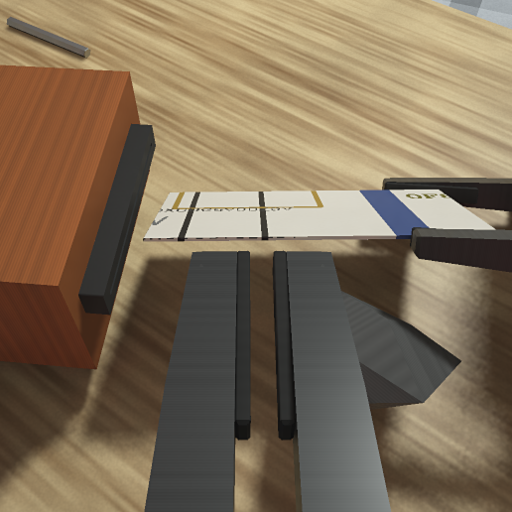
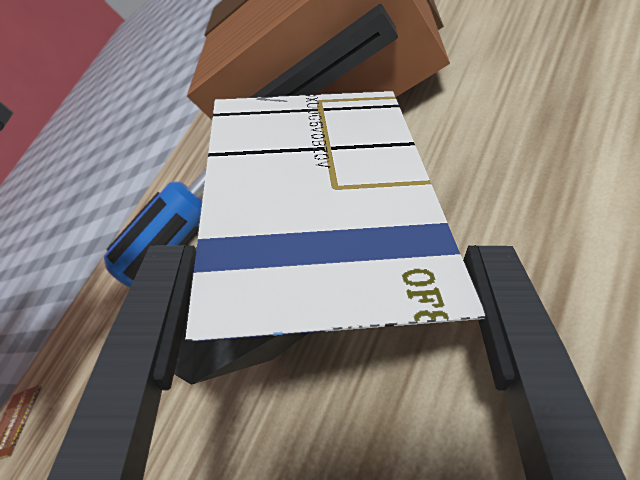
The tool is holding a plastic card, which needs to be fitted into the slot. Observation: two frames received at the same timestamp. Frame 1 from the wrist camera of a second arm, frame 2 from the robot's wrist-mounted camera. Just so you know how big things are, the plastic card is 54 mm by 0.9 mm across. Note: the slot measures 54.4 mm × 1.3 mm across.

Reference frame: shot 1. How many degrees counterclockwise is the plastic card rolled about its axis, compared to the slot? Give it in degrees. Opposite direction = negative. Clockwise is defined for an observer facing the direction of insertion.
-36.8
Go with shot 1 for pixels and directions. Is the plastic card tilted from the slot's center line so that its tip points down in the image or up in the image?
down
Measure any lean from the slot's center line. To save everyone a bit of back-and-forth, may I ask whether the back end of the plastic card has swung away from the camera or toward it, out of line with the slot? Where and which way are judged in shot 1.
Away
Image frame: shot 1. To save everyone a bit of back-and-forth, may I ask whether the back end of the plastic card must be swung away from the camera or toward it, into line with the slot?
Toward
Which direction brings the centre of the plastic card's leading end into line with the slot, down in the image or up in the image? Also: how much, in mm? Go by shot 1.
down, 0.1 mm
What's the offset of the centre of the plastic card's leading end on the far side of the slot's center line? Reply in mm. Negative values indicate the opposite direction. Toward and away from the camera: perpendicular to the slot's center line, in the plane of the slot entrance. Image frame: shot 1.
0.0
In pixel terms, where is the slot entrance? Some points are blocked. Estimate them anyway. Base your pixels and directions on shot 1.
(132, 212)
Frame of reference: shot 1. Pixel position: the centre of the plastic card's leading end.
(158, 213)
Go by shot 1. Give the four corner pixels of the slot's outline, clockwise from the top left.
(150, 144), (151, 147), (111, 291), (111, 288)
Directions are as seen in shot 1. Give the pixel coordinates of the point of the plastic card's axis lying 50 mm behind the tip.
(337, 211)
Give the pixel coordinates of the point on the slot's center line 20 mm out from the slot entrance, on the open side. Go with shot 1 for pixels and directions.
(203, 216)
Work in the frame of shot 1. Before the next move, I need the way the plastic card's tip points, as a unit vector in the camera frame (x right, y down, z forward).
[-1.00, 0.01, 0.00]
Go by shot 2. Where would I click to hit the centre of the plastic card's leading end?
(304, 96)
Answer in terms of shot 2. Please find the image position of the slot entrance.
(305, 84)
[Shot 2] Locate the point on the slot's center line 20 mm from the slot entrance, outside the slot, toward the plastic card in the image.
(303, 120)
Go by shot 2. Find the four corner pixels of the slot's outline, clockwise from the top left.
(242, 125), (375, 33), (377, 37), (245, 127)
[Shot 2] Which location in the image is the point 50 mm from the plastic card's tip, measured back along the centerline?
(320, 201)
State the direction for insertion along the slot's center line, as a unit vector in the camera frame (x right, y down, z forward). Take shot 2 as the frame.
[0.00, -0.74, 0.68]
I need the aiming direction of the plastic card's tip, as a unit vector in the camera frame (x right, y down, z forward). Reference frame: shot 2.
[-0.09, -0.69, 0.71]
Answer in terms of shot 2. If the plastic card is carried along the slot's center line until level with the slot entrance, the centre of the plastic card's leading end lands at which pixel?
(305, 84)
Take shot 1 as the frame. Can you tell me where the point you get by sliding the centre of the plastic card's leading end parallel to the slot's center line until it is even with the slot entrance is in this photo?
(132, 211)
